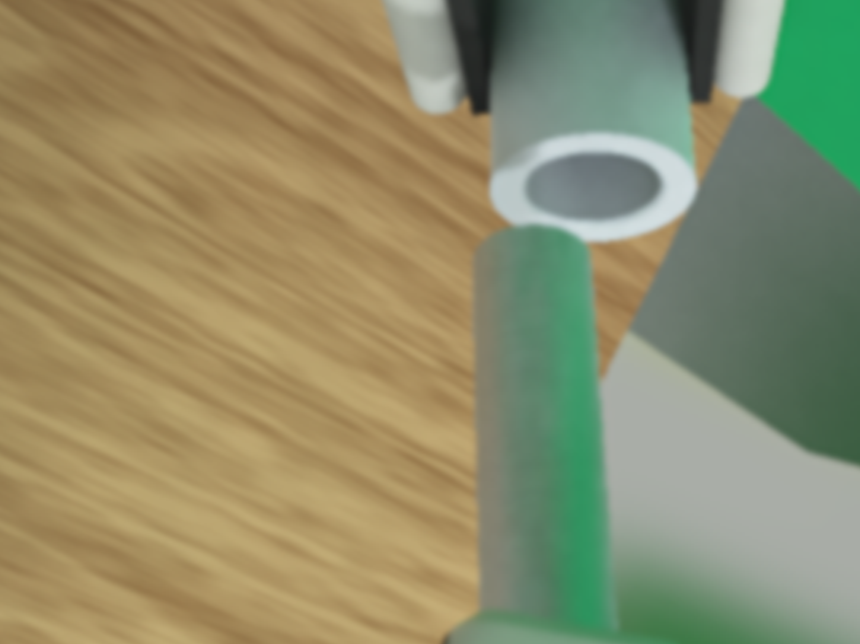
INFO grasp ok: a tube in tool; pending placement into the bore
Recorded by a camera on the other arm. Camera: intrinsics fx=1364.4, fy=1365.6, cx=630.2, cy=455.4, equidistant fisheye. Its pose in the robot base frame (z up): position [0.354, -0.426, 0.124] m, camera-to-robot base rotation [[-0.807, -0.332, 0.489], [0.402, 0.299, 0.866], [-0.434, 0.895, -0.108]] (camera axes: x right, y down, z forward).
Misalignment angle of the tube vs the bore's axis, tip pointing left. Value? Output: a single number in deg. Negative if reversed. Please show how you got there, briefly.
Tip at [532, 259]
30 mm back along its center line: [547, 591]
If it were straight, that would be at [538, 607]
The difference has a component of 10.2 px right
At about 13.3 px/mm, that's 10.2 / 13.3 = 0.8 mm
Its rear end leans asin(0.8 / 30) = 2° that way, so its tip points left
Answer: 2
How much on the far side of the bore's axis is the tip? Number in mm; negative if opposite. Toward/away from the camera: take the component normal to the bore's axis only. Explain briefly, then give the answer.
Tip at [532, 259], bore at [593, 190]
Gap along the axis ≈ 11.4 mm
Pushed straight in, it lands at [530, 146]
Its miss has a component of 46.0 px closer to the camera
Scale that way ≈ 5.84 px/mm
Offset = 46.0 / 5.84 = 7.9 mm
Answer: -7.9
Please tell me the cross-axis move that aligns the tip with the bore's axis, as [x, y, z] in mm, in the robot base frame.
[-1.4, 9.5, -0.8]
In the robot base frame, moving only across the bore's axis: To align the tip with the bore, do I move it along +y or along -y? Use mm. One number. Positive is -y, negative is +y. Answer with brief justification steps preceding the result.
Move right ≈ 5.5 mm, along [-0.77, 0.43, -0.46]
Move farther from the camera ≈ 7.9 mm, along [0.37, 0.90, 0.22]
y: 5.5 × 0.43 + 7.9 × 0.9 = 9.5 mm
Answer: -9.5
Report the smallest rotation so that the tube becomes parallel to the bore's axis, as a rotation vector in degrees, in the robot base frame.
[-5, 5, -3]
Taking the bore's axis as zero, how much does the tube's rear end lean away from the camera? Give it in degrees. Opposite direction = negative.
-8
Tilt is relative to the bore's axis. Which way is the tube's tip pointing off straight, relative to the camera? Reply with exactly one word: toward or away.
away
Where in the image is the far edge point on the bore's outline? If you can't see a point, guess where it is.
[592, 225]
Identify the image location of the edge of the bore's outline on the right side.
[662, 189]
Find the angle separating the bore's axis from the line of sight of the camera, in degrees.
59 deg
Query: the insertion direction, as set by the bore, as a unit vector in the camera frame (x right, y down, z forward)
[-0.04, -0.94, 0.34]
